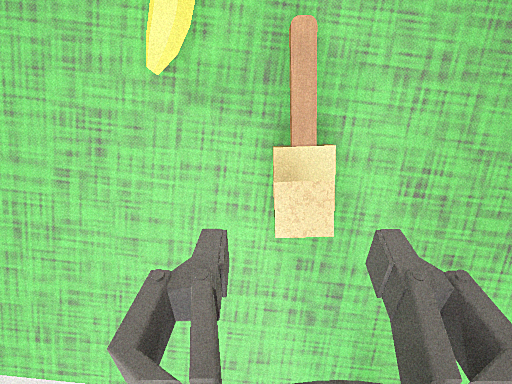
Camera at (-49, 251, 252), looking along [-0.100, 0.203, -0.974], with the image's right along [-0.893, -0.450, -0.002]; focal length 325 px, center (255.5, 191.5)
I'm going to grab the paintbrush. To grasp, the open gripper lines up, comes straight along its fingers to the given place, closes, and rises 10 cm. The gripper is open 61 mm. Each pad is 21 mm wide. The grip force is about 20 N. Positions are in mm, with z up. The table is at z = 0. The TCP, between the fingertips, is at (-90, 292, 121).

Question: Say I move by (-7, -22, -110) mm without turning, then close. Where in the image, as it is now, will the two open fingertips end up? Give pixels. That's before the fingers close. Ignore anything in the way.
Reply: (262, 169) and (343, 169)

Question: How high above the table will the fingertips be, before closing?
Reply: 11 mm

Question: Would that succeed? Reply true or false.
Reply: true

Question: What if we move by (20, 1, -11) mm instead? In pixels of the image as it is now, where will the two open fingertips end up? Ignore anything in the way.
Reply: (190, 220) and (323, 221)
